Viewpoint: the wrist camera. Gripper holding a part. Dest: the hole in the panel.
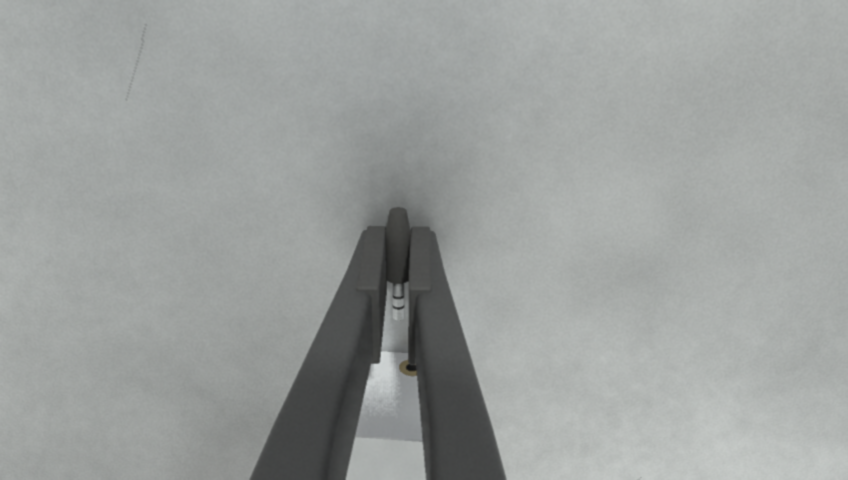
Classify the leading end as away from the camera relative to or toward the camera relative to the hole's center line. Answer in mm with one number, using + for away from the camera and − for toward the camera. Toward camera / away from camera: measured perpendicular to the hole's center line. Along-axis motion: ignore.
3

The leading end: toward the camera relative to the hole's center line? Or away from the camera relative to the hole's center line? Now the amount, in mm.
Away, 3 mm

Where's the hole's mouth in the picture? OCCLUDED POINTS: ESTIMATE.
(411, 367)

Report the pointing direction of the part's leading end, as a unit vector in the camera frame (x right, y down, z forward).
[-0.01, 0.89, 0.45]

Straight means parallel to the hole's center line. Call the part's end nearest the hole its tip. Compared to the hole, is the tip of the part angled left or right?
Right.

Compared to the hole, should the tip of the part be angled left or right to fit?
Left.

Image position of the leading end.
(398, 318)

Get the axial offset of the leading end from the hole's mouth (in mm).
16 mm

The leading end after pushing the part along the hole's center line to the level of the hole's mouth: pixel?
(395, 360)
